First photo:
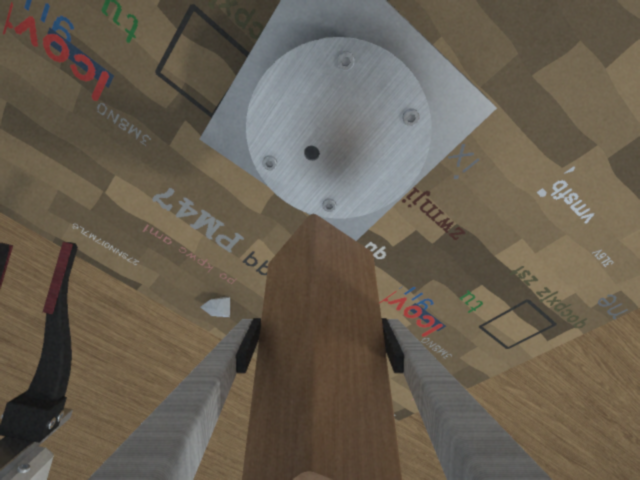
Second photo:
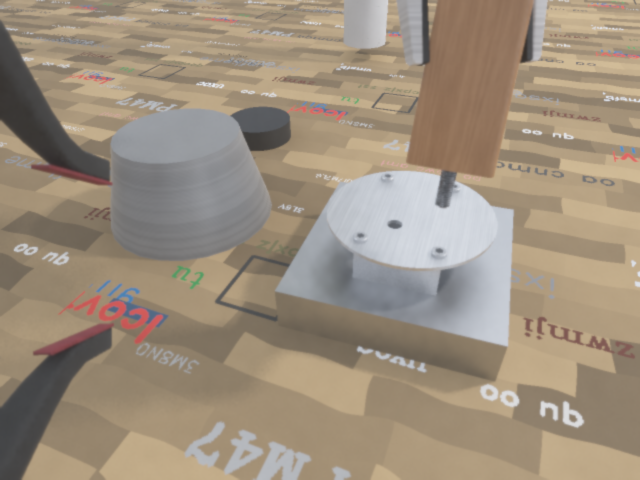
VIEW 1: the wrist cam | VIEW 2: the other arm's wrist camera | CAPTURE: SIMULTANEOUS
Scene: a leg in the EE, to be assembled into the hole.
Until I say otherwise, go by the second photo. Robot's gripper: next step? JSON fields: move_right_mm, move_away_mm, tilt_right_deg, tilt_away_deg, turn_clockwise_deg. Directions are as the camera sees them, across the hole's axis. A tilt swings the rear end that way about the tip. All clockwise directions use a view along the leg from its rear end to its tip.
{"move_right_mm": -18.2, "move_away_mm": 18.3, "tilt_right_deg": -2, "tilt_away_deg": -6, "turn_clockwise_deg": 0}
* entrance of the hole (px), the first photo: (311, 153)
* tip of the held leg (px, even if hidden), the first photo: (320, 233)
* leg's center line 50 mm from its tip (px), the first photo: (320, 314)
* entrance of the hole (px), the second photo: (394, 224)
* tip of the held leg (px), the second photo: (442, 205)
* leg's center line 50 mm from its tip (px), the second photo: (470, 71)
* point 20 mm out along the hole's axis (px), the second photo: (398, 186)
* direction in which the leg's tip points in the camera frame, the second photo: [-0.05, 0.84, 0.53]
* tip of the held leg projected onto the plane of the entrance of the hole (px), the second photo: (433, 254)
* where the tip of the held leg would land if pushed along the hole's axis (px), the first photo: (324, 203)
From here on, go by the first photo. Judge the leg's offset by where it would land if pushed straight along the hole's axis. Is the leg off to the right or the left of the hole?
It's off to the right.
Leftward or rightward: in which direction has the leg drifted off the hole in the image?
Rightward
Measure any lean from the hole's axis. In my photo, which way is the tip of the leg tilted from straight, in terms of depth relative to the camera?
Away from the camera
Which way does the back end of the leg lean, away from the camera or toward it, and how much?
Toward the camera, 5 degrees.
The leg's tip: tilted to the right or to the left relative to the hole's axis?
left
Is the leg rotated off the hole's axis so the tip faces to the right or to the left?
left
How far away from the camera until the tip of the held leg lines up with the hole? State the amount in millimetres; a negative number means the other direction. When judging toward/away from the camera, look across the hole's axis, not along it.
-23.5
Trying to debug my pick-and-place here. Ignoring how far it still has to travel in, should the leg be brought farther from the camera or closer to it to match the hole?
Closer
